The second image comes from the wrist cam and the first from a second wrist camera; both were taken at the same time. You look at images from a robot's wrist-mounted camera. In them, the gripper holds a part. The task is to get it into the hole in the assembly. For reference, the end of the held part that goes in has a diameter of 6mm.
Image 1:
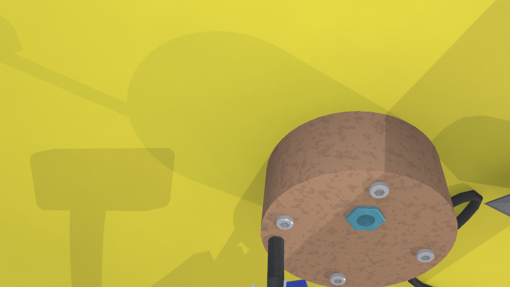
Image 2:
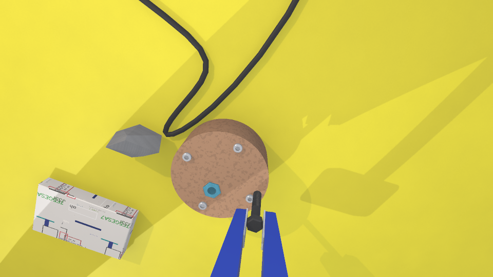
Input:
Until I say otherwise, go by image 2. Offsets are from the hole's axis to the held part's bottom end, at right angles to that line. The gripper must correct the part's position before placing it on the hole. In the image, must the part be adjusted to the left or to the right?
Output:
To the left
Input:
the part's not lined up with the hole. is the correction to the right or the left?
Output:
to the left
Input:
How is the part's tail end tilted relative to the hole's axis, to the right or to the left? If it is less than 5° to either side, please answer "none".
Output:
none
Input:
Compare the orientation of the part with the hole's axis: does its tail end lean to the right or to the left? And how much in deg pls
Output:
2.6° left
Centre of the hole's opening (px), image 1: (365, 220)
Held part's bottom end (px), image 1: (276, 240)
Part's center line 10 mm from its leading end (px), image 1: (275, 264)
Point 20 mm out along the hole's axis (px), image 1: (371, 270)
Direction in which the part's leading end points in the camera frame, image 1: [0.04, -0.66, 0.75]
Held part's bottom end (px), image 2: (257, 193)
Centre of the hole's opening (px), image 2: (211, 190)
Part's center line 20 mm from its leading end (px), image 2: (255, 211)
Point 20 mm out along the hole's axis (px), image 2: (206, 208)
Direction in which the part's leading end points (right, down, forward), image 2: [0.09, -0.36, 0.93]
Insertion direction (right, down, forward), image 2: [0.04, -0.36, 0.93]
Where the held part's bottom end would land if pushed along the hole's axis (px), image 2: (257, 192)
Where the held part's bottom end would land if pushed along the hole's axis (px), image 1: (276, 235)
